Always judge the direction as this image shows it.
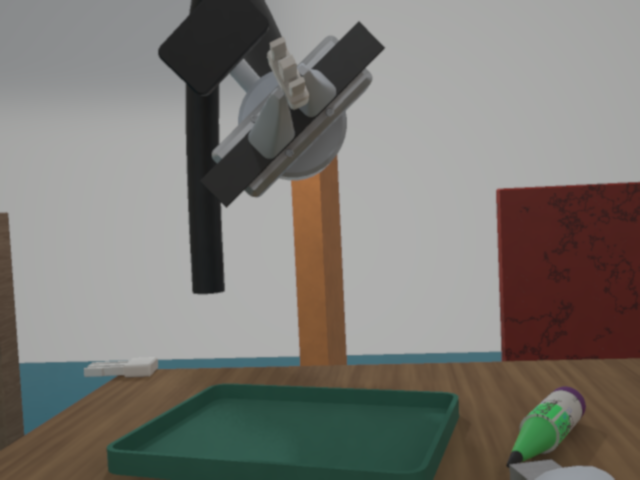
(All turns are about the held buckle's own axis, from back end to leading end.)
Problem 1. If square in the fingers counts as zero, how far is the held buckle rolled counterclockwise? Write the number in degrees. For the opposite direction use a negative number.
-19
